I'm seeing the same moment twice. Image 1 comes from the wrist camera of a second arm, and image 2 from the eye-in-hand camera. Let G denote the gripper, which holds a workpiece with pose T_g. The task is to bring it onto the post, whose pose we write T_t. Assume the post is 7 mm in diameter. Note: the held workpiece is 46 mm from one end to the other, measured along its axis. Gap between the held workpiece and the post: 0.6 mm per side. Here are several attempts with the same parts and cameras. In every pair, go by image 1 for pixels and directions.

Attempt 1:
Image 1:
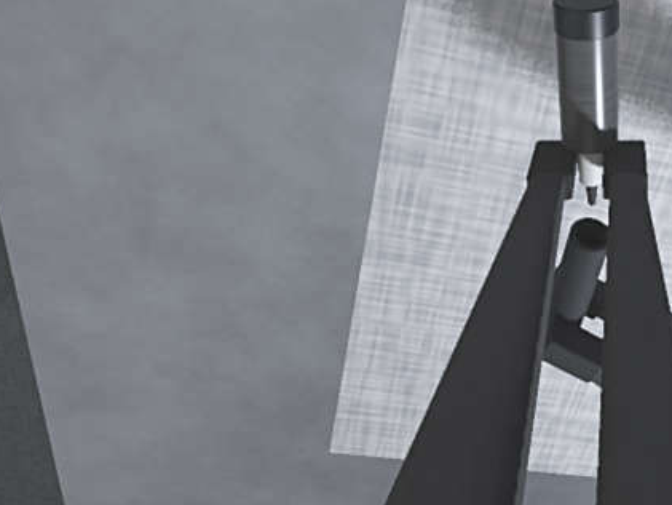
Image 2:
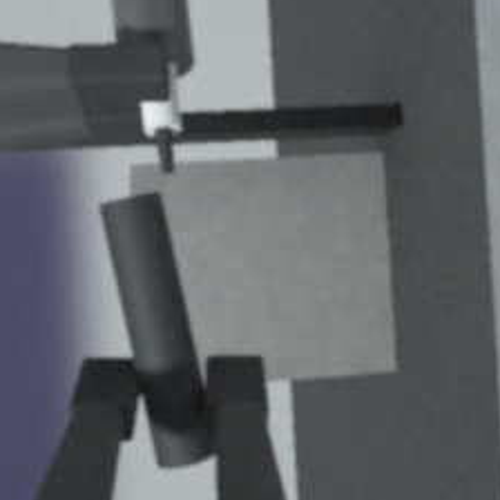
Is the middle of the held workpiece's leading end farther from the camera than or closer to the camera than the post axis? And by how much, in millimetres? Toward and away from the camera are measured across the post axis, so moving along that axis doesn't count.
Closer, 7.0 mm
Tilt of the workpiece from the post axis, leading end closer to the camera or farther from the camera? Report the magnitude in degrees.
Closer, 8°
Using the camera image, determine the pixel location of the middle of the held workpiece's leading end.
(591, 233)
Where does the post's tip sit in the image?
(592, 203)
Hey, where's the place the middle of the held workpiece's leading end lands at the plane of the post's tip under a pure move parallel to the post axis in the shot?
(590, 221)

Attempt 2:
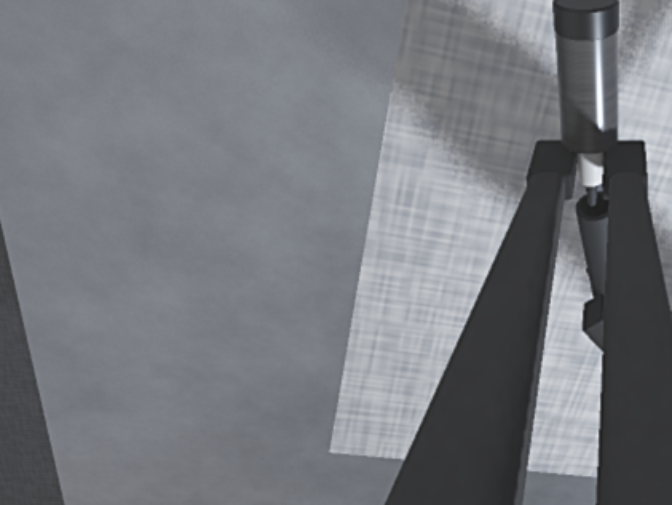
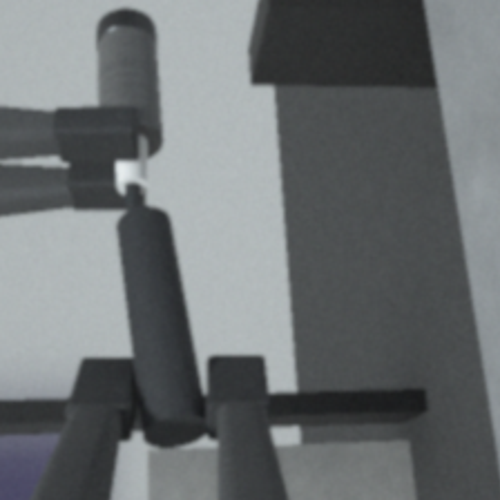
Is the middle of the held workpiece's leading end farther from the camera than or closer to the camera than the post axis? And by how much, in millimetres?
Farther, 1.9 mm
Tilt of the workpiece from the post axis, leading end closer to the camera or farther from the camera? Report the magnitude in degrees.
Closer, 5°
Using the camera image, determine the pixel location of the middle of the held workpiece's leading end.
(595, 204)
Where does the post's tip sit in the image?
(592, 203)
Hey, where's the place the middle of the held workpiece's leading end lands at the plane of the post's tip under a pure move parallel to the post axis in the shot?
(595, 198)

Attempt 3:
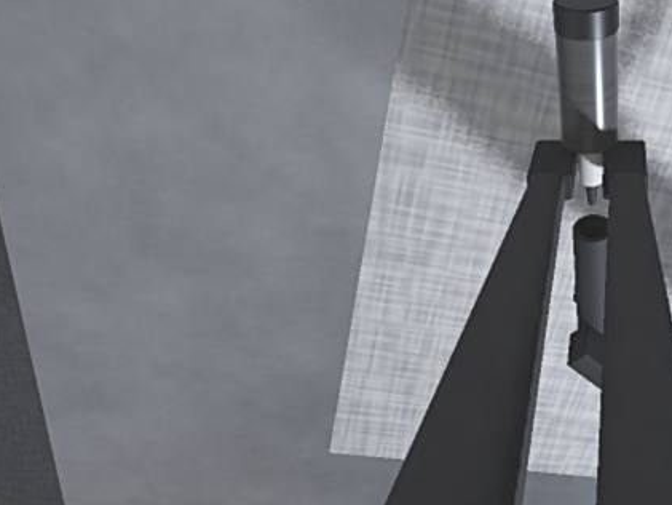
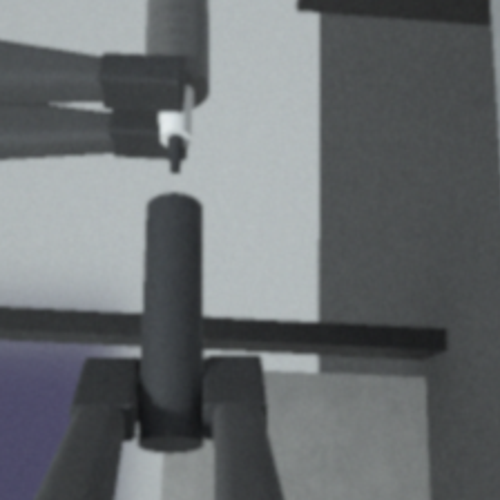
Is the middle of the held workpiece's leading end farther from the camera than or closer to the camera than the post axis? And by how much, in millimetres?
0.0 mm
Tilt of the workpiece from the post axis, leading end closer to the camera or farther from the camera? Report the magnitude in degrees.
0°
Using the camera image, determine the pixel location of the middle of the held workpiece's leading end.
(592, 227)
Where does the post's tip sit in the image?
(592, 203)
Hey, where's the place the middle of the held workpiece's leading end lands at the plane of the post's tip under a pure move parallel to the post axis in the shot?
(592, 203)

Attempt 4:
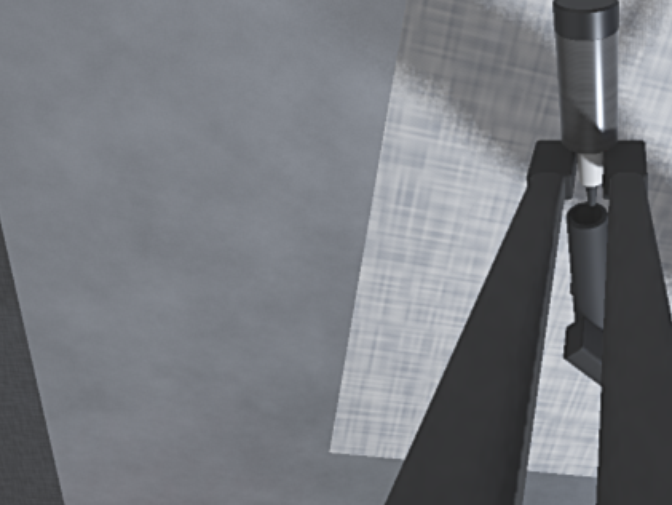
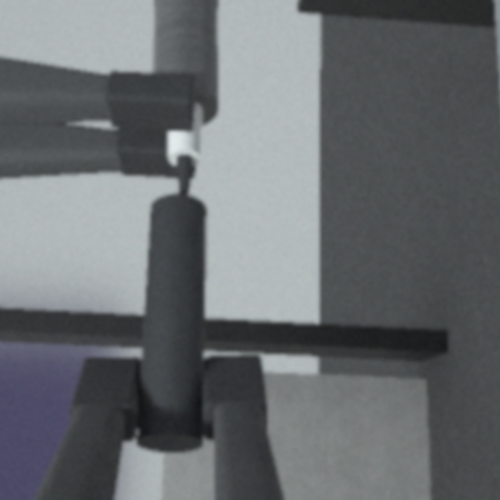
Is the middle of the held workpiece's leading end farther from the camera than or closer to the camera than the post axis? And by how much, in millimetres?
Closer, 1.0 mm
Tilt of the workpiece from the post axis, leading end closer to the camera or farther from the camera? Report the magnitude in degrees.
Farther, 1°
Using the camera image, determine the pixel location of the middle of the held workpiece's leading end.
(586, 214)
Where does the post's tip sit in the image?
(592, 203)
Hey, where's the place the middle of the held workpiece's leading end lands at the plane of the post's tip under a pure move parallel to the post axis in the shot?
(586, 206)

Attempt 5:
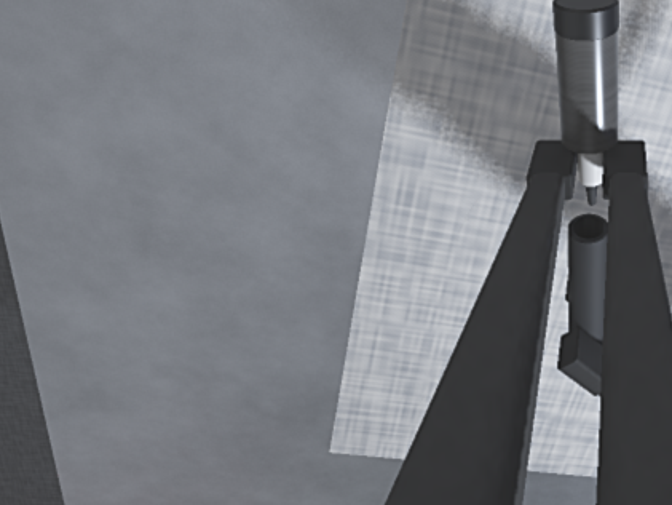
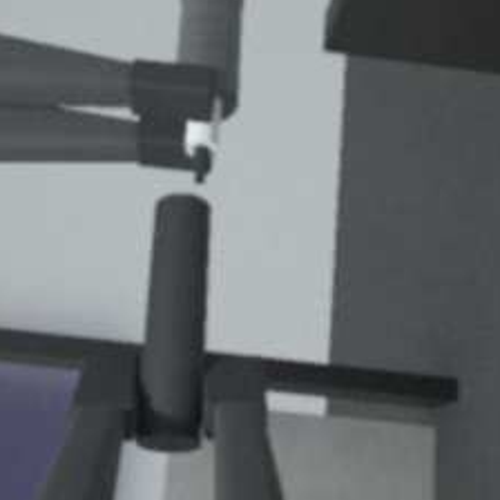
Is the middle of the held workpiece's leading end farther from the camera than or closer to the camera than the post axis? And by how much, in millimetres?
Closer, 2.8 mm
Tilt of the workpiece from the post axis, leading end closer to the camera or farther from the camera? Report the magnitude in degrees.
Closer, 1°
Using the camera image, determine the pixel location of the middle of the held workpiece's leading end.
(588, 227)
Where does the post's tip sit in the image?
(592, 203)
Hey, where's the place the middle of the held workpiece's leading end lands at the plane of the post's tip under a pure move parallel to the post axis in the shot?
(588, 210)

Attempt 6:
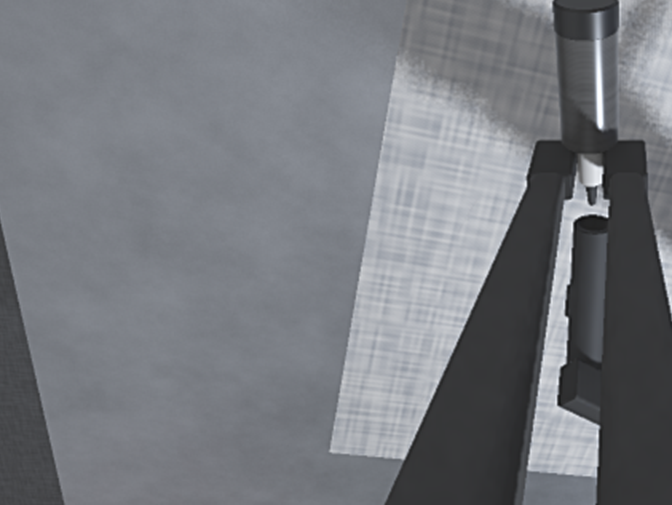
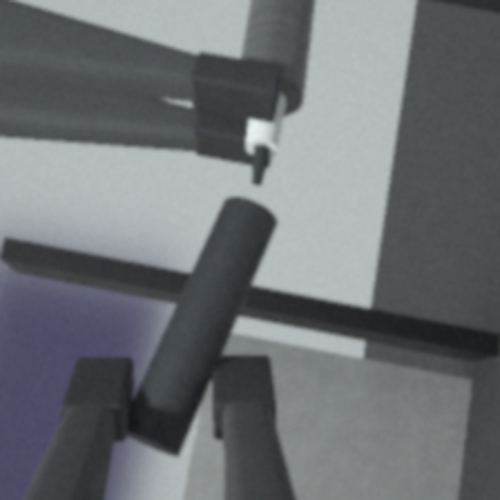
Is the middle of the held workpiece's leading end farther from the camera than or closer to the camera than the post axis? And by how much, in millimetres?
Closer, 0.3 mm
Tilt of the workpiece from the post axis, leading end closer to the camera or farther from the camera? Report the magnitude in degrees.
Farther, 14°
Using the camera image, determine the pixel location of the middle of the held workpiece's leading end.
(593, 223)
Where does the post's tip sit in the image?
(592, 203)
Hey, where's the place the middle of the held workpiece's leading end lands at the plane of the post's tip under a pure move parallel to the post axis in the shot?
(593, 203)
